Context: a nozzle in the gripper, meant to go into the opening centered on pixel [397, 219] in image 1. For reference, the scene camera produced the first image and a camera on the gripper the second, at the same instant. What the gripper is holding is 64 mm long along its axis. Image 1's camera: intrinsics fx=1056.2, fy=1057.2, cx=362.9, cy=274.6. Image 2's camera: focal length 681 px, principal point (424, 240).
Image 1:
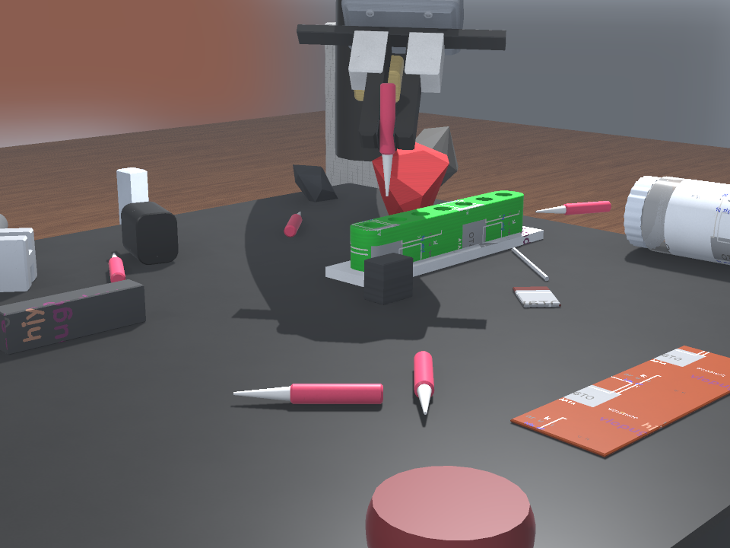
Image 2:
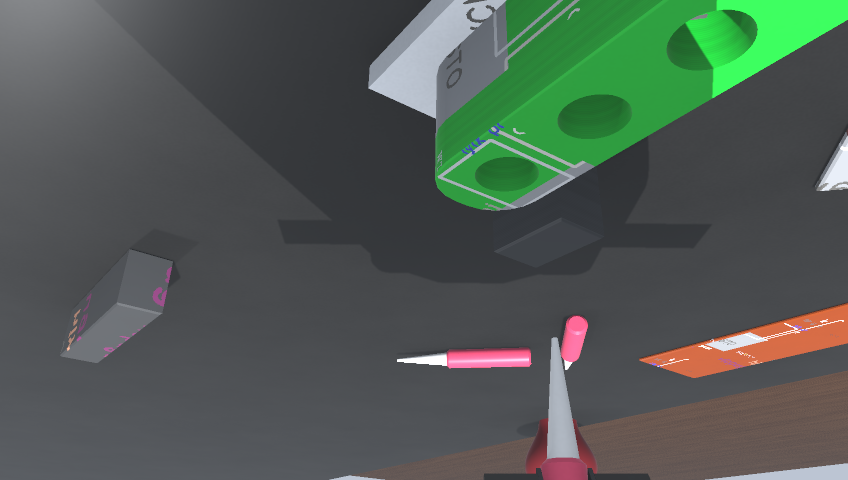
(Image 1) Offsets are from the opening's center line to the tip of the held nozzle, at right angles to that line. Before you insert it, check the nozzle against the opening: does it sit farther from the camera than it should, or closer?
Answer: Closer
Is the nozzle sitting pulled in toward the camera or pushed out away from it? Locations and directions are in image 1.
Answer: Pulled in toward the camera, 44 mm.
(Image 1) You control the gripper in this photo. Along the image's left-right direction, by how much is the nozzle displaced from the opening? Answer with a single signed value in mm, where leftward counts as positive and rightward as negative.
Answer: +6 mm
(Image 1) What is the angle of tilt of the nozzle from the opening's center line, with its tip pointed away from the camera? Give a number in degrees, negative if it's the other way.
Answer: 0
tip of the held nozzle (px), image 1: (387, 196)
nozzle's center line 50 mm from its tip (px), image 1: (387, 108)
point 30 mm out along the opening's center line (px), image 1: (397, 171)
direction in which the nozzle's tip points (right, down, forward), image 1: [0.00, 0.96, 0.27]
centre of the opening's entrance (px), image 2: (594, 117)
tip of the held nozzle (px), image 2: (554, 338)
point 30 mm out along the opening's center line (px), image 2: (613, 284)
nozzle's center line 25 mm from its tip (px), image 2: (563, 463)
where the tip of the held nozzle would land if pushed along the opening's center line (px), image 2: (547, 239)
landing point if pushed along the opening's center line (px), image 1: (386, 235)
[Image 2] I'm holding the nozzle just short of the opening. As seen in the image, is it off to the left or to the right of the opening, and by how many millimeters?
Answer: To the left, 11 mm
